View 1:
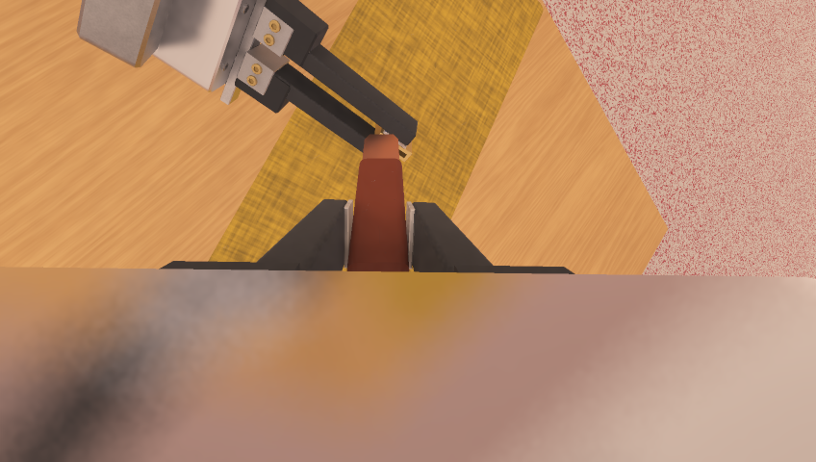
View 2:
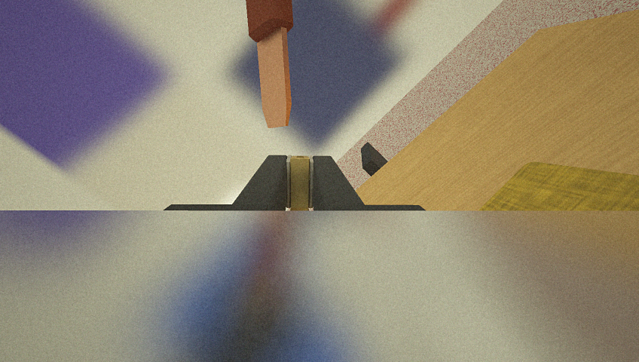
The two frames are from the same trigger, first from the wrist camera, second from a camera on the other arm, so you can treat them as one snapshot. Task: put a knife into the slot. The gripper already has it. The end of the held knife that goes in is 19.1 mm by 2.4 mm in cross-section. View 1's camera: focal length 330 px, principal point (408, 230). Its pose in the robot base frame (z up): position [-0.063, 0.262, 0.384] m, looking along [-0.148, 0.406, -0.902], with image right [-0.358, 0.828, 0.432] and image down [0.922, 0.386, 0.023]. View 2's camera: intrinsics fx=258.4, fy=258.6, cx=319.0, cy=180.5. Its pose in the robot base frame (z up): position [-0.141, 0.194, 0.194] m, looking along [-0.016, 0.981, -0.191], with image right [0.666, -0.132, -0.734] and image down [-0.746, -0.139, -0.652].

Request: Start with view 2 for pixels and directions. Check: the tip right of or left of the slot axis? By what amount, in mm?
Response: Left, 10.1 mm
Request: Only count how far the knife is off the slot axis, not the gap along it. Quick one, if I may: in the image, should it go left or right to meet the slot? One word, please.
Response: right
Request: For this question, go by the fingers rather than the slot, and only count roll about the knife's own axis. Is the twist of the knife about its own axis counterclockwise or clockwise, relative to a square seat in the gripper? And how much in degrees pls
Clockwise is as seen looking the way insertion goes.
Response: Counterclockwise, 3.2°
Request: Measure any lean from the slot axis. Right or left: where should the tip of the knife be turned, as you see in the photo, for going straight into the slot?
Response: left
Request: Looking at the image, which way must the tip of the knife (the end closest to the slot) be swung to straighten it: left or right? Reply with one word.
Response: left
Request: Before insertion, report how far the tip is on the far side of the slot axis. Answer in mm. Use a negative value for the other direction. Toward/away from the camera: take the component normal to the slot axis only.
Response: -14.5
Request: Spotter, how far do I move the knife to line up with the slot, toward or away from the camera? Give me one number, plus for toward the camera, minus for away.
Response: -14.5 mm
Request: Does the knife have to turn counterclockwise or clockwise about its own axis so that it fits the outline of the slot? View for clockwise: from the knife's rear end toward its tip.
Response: Clockwise
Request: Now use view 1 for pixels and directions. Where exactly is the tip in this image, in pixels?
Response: (381, 135)
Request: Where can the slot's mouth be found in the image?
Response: (393, 148)
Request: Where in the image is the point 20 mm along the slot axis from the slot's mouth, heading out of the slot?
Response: (392, 165)
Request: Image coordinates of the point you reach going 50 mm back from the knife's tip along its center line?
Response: (380, 182)
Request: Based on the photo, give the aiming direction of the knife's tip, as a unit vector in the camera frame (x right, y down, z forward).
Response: [-0.05, -0.66, 0.75]
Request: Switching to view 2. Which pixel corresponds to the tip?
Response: (277, 127)
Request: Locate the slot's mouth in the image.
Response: (300, 156)
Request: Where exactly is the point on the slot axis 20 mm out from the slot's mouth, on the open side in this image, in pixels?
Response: (300, 114)
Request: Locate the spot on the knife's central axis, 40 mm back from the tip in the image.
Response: (269, 24)
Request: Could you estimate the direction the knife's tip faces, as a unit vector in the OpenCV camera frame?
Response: [0.05, 0.99, 0.15]
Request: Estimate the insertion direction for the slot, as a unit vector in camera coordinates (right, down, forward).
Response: [-0.02, 0.99, 0.14]
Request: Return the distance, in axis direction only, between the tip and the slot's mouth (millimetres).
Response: 12.9 mm
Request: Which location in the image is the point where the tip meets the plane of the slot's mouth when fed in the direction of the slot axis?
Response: (277, 157)
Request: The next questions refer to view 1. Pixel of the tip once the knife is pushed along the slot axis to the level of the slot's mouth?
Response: (382, 124)
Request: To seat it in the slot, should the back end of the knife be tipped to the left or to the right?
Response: left
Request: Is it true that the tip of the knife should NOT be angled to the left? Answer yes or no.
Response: yes
